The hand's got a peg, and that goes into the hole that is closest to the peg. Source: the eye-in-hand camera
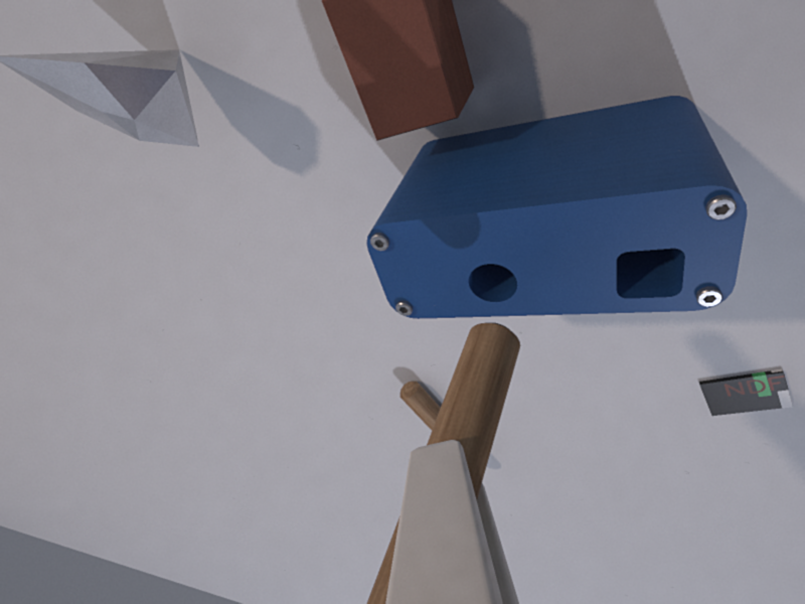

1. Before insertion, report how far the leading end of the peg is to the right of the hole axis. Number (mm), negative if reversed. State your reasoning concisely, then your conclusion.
Tip at [496, 334], hole at [492, 283]
Gap along the axis ≈ 20.7 mm
Pushed straight in, it lands at [505, 286]
Its miss has a component of 13.1 px right
Scale that way ≈ 3.42 px/mm
Offset = 13.1 / 3.42 = 3.8 mm
Answer: 3.8

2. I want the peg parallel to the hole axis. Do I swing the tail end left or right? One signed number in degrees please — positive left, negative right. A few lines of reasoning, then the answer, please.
Tip at [496, 334]
30 mm back along its center line: [462, 435]
If it were straight, that would be at [477, 429]
The difference has a component of 13.5 px left
At about 4.58 px/mm, that's 13.5 / 4.58 = 2.9 mm
Its tail end leans asin(2.9 / 30) = 6° that way, so its tip points right
Answer: -6

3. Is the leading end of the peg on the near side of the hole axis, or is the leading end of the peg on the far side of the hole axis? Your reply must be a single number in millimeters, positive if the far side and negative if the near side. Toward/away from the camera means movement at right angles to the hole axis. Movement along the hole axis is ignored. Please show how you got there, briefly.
Tip at [496, 334], hole at [492, 283]
Gap along the axis ≈ 20.7 mm
Pushed straight in, it lands at [505, 286]
Its miss has a component of 0.7 px to the far side
Scale that way ≈ 2.63 px/mm
Offset = 0.7 / 2.63 = 0.3 mm
Answer: 0.3

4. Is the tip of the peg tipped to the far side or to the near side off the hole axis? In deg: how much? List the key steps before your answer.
If it were straight, the peg would be seen about 45° from end-on
It's seen about 53° from end-on
Its tail end leans 53 - 45 = 8° to the far side, so its tip points to the near side
Answer: Near side, 8°

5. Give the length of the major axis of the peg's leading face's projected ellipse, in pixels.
38 px

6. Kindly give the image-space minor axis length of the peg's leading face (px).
23 px

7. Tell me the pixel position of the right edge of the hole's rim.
[517, 288]

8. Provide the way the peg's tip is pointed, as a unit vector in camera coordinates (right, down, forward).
[0.37, -0.71, 0.59]
